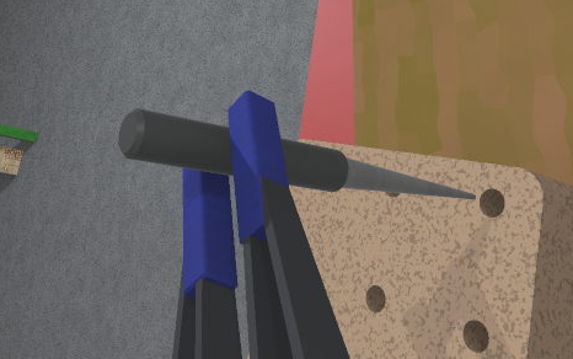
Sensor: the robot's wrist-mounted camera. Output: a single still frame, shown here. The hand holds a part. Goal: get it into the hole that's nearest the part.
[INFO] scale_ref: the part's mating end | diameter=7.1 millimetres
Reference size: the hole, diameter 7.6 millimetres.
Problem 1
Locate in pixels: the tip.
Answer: (473, 196)

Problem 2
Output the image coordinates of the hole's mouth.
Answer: (491, 203)

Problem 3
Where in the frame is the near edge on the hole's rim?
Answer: (504, 206)

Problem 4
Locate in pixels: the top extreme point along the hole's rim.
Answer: (494, 189)

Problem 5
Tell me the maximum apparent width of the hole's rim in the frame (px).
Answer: 29

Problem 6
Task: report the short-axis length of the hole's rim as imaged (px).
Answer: 25

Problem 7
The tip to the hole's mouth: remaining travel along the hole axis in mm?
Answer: 10.3 mm

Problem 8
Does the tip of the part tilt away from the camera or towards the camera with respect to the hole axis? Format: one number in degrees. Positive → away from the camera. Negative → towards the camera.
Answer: -3

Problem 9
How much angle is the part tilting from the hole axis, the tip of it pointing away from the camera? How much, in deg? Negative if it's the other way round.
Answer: -3

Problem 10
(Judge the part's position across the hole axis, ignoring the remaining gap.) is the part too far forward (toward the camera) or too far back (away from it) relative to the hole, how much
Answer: too far forward, 1.1 mm

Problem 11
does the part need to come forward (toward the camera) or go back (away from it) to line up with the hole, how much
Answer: back, 1.1 mm

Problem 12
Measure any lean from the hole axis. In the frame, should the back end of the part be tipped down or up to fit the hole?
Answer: up

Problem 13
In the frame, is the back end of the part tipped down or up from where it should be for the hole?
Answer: down
